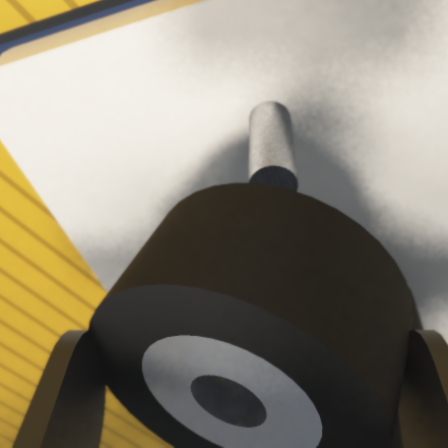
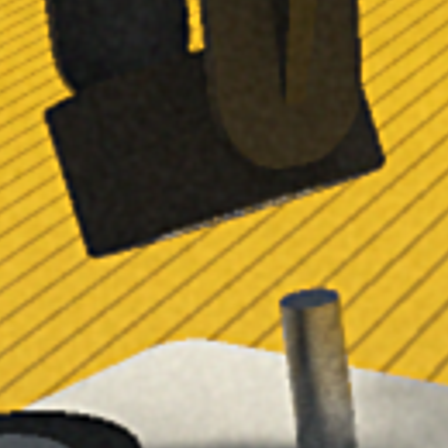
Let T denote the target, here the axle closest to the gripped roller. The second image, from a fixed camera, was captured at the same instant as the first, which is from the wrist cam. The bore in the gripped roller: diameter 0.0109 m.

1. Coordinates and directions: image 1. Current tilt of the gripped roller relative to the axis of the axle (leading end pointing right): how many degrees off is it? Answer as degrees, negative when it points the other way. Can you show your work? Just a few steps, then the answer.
Leading end at (277, 288)
20 mm back along its center line: (230, 395)
If it were straight, that would be at (282, 403)
The difference has a component of 52.0 px left
At about 7.51 px/mm, that's 52.0 / 7.51 = 6.9 mm
Its rear end leans asin(6.9 / 20) = 20° that way, so its leading end points right
Final answer: +20

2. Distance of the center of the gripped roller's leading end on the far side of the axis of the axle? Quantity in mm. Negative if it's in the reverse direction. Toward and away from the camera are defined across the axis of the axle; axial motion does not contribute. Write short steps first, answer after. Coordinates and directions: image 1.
Image 1: leading end at (277, 288), axle at (273, 186)
Image 2: leading end at (238, 214), axle at (309, 298)
Let g be the gap along the axis, d the offset away from image 1's camera, and s the offset to the right in image 1
s ≈ -0.2 mm
In image 1 it looks 16.5 mm out along the axis: 0.6 g + 0.8 d = 16.5
In image 2 it looks 12.6 mm out along the axis: 0.95 g - 0.17 d - 0.27 s = 12.6
Solving: g = 14.9 mm, d = 9.5 mm
Final answer: +9.5
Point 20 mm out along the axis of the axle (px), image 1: (277, 270)
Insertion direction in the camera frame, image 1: [0.00, -0.60, 0.80]
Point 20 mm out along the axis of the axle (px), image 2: (291, 161)
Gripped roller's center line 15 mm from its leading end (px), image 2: (205, 108)
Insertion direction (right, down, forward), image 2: [0.14, 0.93, 0.34]
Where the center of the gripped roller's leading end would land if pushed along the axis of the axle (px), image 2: (252, 317)
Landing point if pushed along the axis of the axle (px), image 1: (274, 227)

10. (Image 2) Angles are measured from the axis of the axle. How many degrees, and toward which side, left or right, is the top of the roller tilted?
10 degrees, left

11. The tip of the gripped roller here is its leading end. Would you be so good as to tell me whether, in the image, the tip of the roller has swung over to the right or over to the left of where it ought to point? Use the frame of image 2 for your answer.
It has swung 10° over to the right.
